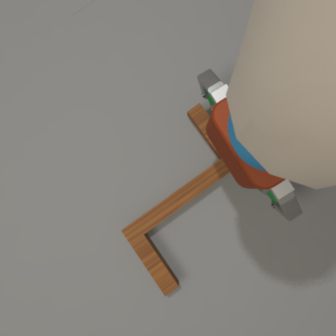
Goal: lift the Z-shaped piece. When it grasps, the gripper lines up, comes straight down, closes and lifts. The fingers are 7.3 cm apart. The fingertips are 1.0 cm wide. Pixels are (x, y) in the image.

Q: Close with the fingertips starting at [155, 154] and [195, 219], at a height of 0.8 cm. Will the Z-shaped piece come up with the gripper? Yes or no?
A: Yes
